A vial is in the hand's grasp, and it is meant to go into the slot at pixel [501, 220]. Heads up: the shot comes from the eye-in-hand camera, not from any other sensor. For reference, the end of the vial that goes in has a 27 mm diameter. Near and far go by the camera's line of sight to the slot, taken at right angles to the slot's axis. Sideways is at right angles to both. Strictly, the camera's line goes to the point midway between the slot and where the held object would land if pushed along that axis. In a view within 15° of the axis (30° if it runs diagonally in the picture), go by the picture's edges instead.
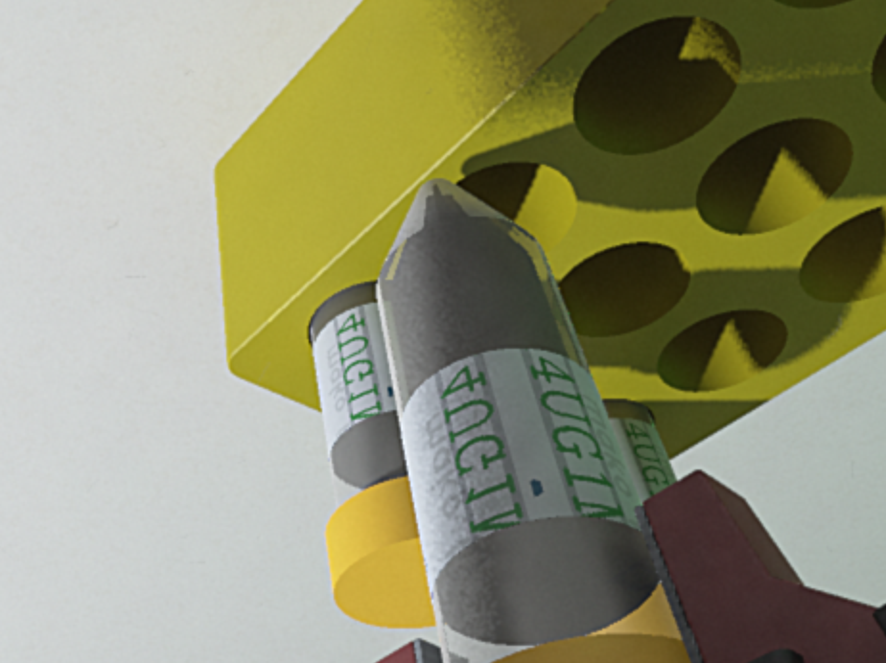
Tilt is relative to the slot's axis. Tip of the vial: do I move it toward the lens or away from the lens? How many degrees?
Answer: Toward the lens, 5°
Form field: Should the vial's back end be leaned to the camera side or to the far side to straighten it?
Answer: The back end should be leaned 5° to the far side.
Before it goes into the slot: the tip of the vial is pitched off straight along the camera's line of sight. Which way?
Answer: Away from the lens
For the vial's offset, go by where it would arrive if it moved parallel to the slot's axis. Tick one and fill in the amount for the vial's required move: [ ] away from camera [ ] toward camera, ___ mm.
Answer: Away from camera, 18 mm
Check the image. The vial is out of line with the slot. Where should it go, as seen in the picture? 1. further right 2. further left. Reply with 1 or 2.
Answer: 1
